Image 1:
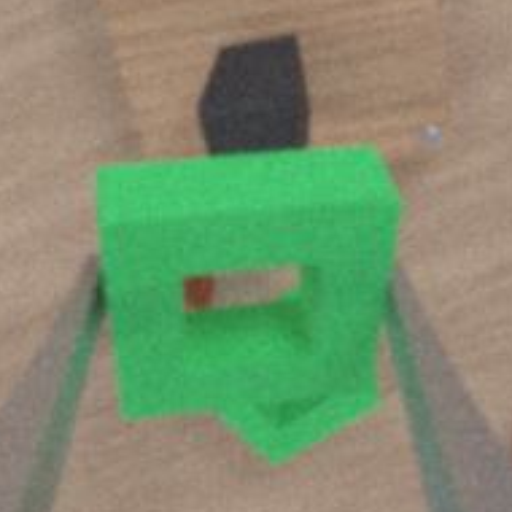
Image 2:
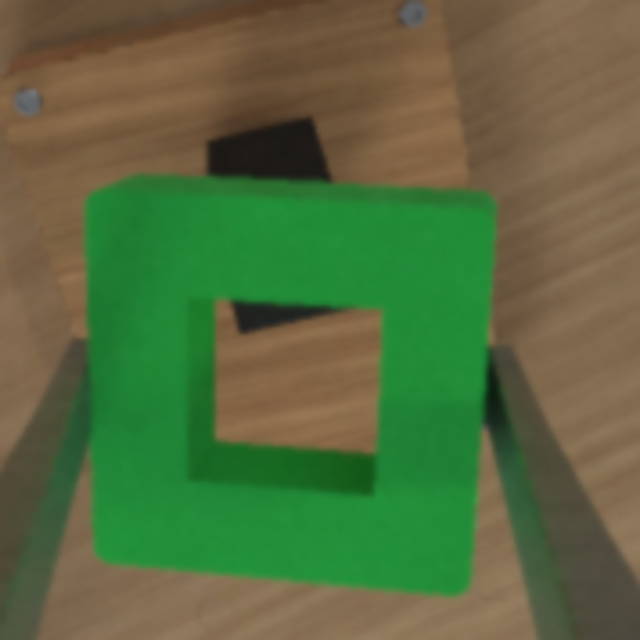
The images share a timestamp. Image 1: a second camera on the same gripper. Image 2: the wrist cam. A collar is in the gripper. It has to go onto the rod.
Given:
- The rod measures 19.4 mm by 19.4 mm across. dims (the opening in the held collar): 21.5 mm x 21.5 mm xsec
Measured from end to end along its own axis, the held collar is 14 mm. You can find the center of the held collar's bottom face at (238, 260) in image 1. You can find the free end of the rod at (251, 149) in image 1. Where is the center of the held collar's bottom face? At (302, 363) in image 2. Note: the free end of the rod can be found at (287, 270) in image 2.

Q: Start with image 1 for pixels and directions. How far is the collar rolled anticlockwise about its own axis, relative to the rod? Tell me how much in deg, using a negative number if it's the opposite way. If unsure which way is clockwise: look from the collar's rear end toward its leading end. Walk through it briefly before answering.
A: Across its leading end, its midline runs from (106, 273) to (363, 248)
Matched to the rod, that would run from (112, 294) to (363, 227)
So it's rolled about 13° clockwise
=> -13
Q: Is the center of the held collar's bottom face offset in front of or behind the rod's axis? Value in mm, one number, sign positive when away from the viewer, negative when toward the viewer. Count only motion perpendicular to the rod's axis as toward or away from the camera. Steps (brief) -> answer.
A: Image 1: leading end at (238, 260), rod at (251, 149)
Image 2: leading end at (302, 363), rod at (287, 270)
Let g be the gap along the axis, d the offset away from image 1's camera, and s the offset to the right in image 1
s ≈ 1.4 mm
In image 1 it looks 18.9 mm out along the axis: 0.41 g + 0.91 d - 0.01 s = 18.9
In image 2 it looks 11.5 mm out along the axis: 0.39 g - 0.87 d - 0.29 s = 11.5
Solving: g = 38.3 mm, d = 3.5 mm
=> 3.5
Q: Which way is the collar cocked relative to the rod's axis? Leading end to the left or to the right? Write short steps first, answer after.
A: Leading end at (238, 260)
10 mm back along its center line: (247, 302)
If it were straight, that would be at (232, 293)
The difference has a component of 16.9 px to the right
At about 6.19 px/mm, that's 16.9 / 6.19 = 2.7 mm
Its rear end leans asin(2.7 / 10) = 16° that way, so its leading end points to the left
=> left
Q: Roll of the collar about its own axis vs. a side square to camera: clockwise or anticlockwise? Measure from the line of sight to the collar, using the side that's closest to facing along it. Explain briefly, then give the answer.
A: Across its leading end, its midline runs from (106, 273) to (363, 248)
Square to the camera, that would run from (111, 290) to (364, 231)
So it's rolled about 10° clockwise
=> clockwise
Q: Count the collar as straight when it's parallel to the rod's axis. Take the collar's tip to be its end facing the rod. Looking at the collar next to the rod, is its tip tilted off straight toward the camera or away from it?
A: Its tip is tilted off toward the camera.
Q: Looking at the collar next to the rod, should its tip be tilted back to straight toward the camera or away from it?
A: Its tip should be tilted back away from the camera.
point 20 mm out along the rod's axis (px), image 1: (243, 193)
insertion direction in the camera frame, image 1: [0.06, -0.53, 0.85]
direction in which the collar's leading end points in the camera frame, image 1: [-0.18, -0.68, 0.71]
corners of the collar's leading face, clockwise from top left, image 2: (123, 172), (498, 190), (474, 547), (129, 516)
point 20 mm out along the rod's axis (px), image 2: (297, 327)
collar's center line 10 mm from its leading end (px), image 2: (287, 387)
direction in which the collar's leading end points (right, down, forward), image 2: [0.15, -0.27, 0.95]
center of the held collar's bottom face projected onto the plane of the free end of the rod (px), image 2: (282, 247)
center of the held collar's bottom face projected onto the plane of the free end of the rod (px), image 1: (255, 165)
